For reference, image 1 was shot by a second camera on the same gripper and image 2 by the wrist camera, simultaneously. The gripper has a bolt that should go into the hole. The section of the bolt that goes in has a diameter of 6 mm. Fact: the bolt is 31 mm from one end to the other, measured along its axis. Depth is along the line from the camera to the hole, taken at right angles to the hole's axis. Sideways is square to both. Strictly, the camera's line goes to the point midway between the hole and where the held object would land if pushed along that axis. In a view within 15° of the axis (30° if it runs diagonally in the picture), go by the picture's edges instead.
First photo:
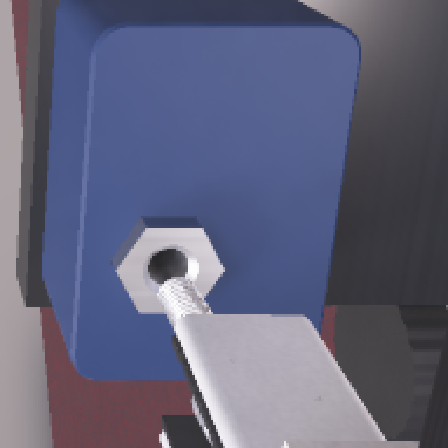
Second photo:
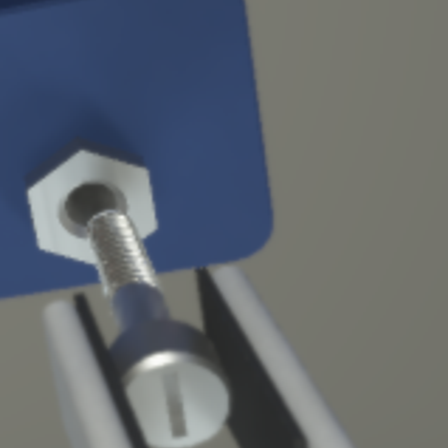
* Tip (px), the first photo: (176, 293)
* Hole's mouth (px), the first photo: (170, 270)
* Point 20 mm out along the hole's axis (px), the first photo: (214, 343)
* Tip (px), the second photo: (110, 230)
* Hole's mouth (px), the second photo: (92, 209)
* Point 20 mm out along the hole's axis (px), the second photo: (126, 308)
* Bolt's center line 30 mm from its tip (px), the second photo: (172, 399)
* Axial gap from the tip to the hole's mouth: 5 mm
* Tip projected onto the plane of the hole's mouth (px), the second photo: (103, 209)
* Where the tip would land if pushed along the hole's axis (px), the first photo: (167, 278)
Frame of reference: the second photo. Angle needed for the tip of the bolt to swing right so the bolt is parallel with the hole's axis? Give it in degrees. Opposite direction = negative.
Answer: 0
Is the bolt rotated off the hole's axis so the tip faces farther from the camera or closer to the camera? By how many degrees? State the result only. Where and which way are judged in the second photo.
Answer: 0°
